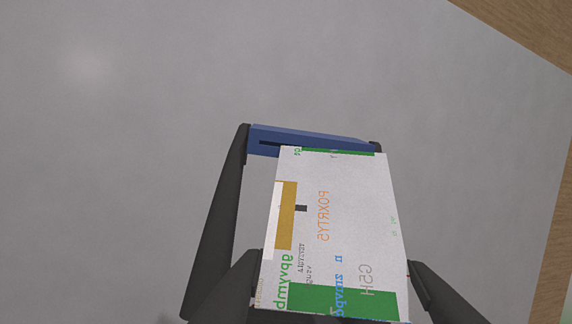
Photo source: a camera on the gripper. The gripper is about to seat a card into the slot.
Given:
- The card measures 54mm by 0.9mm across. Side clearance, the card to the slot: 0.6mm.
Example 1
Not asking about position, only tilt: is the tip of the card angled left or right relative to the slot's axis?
Right
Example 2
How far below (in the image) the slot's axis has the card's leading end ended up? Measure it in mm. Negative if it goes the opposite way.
-0.3
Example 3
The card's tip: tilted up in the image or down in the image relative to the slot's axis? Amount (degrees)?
32° up
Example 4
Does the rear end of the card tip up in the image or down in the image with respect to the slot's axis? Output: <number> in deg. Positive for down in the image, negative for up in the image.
32
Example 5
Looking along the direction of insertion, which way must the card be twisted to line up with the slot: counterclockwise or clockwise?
clockwise
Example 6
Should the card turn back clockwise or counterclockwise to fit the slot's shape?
clockwise
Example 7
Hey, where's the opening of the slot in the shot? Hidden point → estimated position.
(311, 149)
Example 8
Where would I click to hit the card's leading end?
(332, 149)
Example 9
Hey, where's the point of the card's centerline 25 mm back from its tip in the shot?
(333, 184)
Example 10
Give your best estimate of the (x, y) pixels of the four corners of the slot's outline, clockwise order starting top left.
(260, 140), (362, 154), (361, 158), (259, 144)
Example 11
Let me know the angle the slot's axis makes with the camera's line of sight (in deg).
10
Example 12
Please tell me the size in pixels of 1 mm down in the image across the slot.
1.9
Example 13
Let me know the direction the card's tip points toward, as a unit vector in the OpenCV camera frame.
[0.09, -0.66, 0.74]
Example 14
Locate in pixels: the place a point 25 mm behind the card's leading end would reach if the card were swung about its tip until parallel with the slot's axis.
(343, 156)
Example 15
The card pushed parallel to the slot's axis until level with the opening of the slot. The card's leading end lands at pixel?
(331, 148)
